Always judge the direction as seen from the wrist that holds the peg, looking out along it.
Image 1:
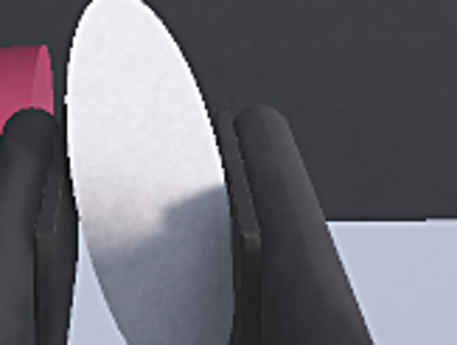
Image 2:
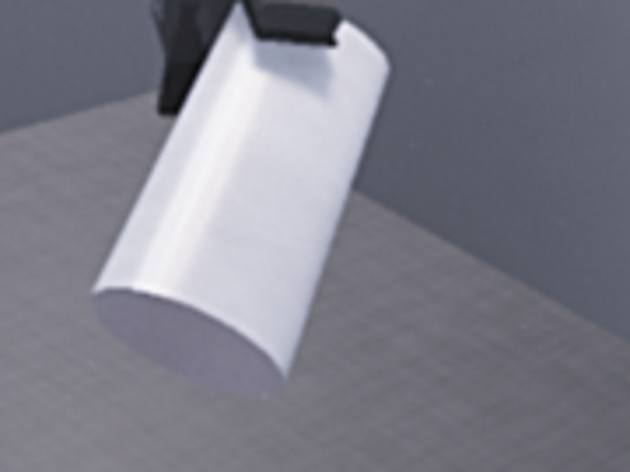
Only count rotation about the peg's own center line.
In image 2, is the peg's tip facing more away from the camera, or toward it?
Toward
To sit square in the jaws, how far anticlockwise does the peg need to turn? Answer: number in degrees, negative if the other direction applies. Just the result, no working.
-12.4
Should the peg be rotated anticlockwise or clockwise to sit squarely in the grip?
Clockwise
